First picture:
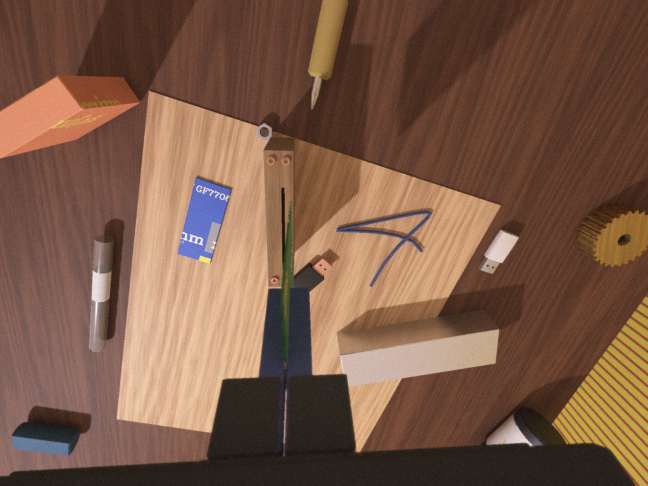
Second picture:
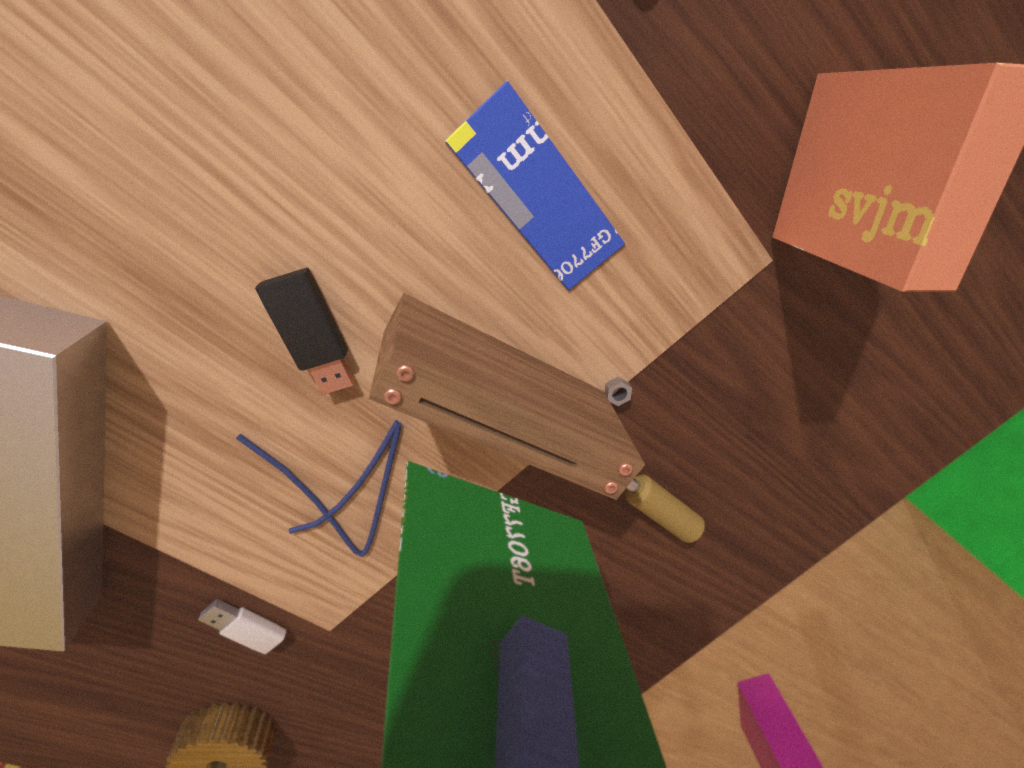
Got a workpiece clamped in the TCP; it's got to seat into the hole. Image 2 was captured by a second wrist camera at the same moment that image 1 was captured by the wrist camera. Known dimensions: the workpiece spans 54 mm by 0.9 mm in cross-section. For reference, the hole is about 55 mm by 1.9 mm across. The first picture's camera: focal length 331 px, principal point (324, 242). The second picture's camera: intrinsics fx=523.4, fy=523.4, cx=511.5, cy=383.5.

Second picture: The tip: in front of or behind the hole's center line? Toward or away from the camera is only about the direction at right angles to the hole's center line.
behind

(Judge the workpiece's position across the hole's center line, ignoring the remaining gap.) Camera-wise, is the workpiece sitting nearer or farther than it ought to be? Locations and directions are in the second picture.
farther

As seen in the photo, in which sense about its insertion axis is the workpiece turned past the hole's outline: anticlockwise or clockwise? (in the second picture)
anticlockwise

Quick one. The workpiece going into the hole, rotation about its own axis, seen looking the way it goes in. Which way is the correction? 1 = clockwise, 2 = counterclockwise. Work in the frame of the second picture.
1

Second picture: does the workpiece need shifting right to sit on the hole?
yes

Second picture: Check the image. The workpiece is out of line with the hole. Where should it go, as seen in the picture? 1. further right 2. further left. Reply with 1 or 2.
1
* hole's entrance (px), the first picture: (283, 231)
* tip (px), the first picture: (291, 246)
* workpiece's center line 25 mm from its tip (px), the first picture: (290, 269)
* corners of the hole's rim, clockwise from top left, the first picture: (281, 188), (284, 188), (285, 269), (282, 269)
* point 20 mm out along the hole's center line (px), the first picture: (281, 245)
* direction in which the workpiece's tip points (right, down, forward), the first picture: [-0.06, -0.43, 0.90]
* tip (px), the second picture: (499, 493)
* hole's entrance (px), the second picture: (502, 434)
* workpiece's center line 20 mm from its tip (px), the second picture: (508, 548)
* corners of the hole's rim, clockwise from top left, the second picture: (422, 397), (576, 463), (573, 467), (419, 403)
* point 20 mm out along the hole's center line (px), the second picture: (510, 476)
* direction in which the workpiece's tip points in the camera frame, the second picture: [-0.12, -0.48, 0.87]
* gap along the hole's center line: 21.0 mm
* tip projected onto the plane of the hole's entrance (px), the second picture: (492, 448)
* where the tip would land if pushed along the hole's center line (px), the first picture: (292, 231)

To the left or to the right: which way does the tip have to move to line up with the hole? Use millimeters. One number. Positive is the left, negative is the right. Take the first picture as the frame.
5.7

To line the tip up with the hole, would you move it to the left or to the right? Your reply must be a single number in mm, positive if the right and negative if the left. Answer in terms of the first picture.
-5.7
